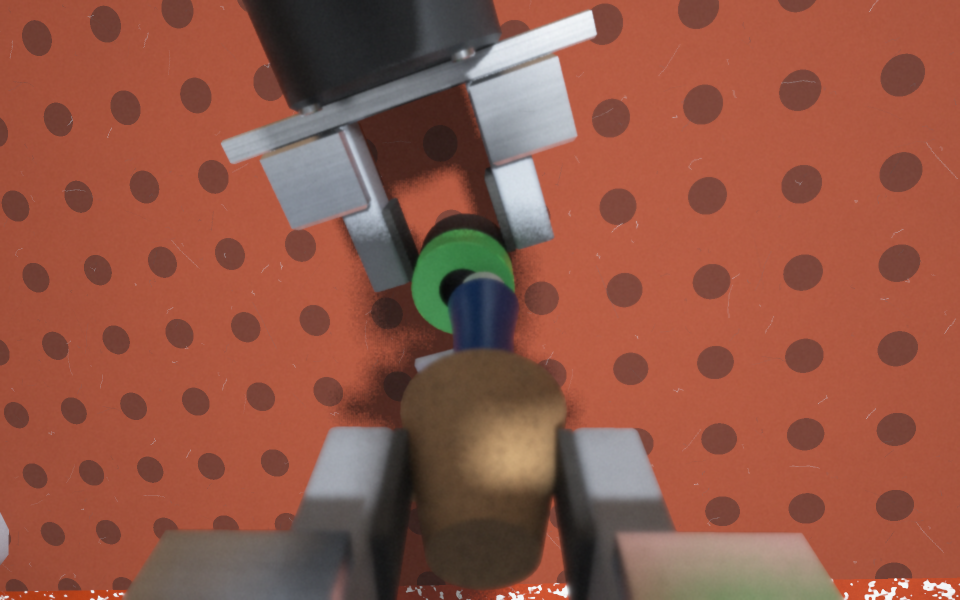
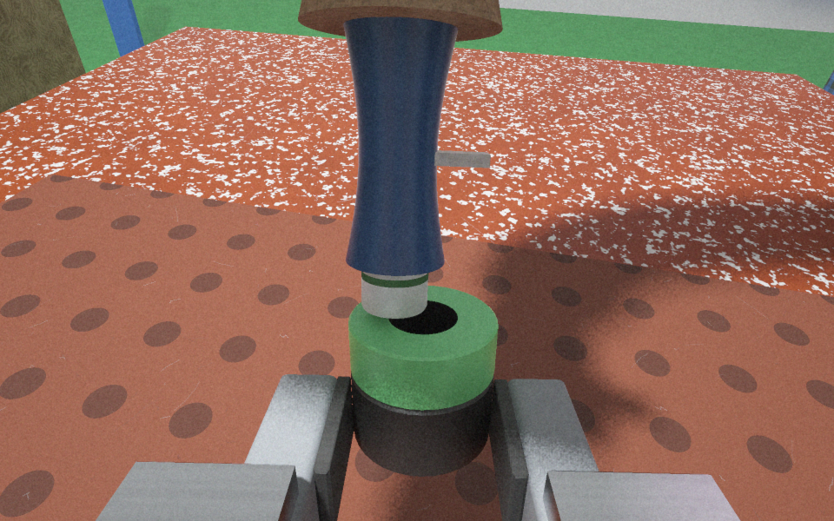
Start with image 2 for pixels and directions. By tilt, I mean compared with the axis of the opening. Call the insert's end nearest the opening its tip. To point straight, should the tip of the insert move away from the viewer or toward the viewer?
away
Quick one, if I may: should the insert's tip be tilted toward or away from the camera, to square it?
Away
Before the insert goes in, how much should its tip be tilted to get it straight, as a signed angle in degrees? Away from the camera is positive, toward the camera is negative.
+4.9°
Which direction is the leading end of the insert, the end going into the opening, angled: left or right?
left
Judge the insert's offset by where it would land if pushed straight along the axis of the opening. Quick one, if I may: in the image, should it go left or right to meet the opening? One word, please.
right
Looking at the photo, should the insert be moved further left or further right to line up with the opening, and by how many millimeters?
Further right, 5.0 mm
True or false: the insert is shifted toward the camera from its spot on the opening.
False
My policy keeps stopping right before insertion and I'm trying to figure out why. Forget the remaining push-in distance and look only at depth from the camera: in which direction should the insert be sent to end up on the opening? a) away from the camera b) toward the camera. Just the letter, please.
b
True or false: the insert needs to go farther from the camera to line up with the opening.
False
